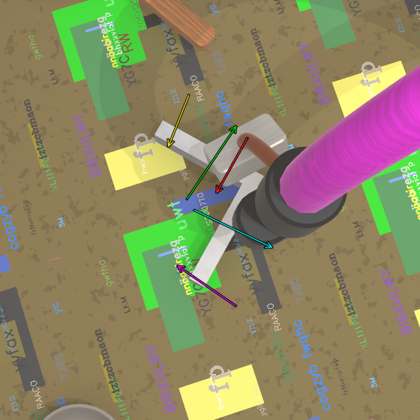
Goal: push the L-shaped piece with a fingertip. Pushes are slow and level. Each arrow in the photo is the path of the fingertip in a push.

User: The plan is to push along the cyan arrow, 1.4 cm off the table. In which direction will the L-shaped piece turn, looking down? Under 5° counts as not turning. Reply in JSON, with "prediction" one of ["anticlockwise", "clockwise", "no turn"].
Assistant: {"prediction": "anticlockwise"}
